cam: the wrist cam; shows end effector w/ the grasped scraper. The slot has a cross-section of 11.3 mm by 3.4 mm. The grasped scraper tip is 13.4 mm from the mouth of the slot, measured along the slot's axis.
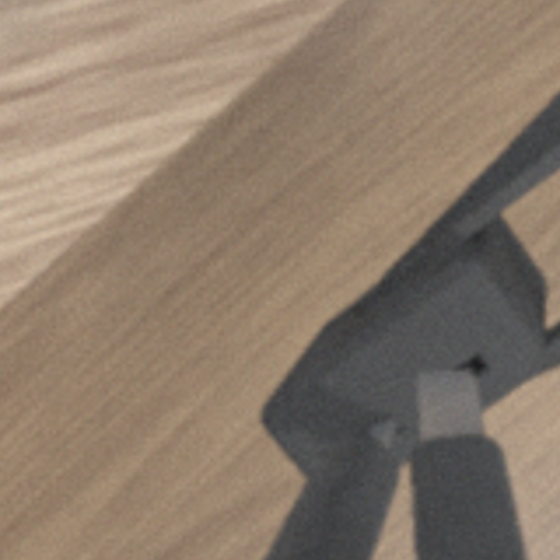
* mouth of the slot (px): [459, 378]

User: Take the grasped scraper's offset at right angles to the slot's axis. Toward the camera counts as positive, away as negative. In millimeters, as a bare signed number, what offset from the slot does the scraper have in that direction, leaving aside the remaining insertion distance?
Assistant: 4.1

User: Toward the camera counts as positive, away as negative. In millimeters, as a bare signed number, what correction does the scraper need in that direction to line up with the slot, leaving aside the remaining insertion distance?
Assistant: -4.1

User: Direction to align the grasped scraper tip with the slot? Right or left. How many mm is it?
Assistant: right, 2.7 mm

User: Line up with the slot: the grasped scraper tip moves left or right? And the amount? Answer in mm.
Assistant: right, 2.7 mm
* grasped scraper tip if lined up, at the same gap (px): [452, 399]

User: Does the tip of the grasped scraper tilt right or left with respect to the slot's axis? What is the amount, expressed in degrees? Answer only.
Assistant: left, 9 deg

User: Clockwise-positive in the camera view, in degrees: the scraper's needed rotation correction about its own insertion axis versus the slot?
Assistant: -34°

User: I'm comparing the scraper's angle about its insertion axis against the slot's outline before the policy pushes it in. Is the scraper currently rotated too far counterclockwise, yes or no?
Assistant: No.
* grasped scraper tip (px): [444, 374]
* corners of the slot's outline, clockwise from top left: [430, 387], [477, 354], [487, 368], [441, 401]
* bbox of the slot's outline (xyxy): [430, 354, 487, 401]
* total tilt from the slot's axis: 9 deg
